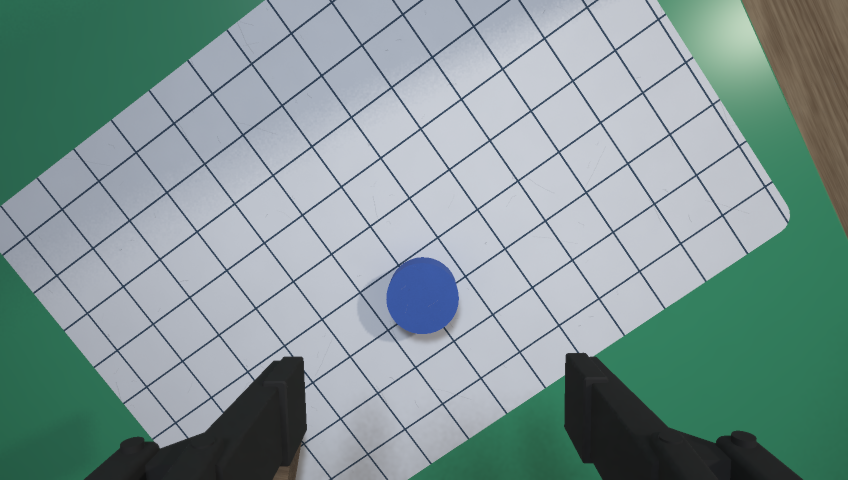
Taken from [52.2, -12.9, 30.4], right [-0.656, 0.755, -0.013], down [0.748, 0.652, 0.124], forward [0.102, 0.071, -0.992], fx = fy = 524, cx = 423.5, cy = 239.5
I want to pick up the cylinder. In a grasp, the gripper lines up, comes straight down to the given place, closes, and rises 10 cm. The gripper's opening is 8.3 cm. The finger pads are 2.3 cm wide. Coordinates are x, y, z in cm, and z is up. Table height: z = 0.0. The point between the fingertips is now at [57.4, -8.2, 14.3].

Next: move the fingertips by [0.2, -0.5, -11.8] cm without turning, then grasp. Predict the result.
The fingers miss it, and close on air.
